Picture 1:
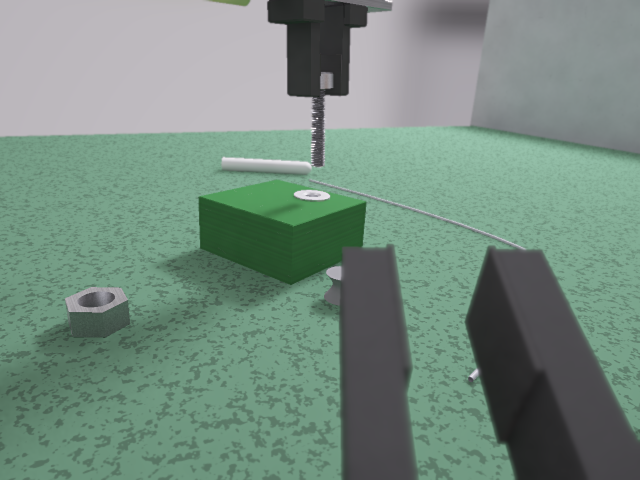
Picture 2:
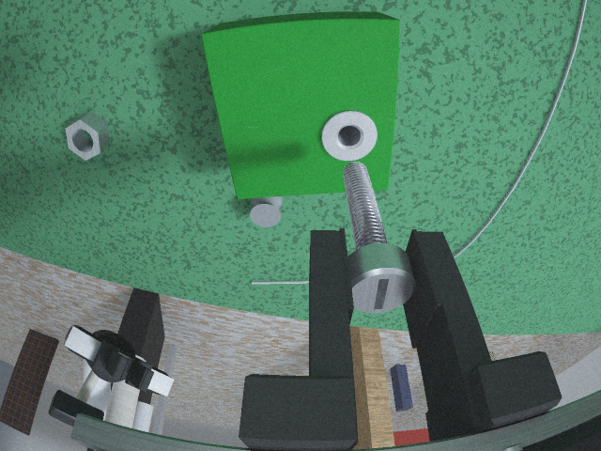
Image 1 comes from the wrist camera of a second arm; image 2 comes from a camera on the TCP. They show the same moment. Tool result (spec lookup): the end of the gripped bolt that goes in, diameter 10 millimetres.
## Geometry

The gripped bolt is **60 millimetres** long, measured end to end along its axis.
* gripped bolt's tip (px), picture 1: x=317, y=166
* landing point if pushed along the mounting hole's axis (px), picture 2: x=348, y=146
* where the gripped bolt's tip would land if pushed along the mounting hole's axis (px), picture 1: x=316, y=196
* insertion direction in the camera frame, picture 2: [-0.01, -0.68, 0.73]
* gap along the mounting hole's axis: 21.1 mm
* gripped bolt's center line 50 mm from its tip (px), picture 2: x=375, y=265
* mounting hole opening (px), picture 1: x=311, y=194
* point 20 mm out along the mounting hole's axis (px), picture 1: x=313, y=166

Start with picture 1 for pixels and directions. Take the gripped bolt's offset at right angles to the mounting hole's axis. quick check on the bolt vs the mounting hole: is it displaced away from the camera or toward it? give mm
toward the camera, 3.4 mm

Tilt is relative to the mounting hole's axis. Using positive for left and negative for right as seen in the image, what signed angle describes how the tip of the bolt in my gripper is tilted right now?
-2.6°
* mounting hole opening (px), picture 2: x=349, y=137

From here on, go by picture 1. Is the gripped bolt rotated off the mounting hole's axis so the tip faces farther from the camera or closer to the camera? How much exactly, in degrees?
closer, 0.5 deg
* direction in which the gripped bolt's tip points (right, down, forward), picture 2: [0.02, -0.65, 0.76]
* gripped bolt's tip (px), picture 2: x=354, y=171
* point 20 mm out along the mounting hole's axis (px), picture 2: x=356, y=160
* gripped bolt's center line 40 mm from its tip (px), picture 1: x=318, y=105

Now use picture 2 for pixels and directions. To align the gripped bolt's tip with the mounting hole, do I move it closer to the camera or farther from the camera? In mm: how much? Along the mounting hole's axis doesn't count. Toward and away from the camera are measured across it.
closer, 4.2 mm

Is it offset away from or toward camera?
Away
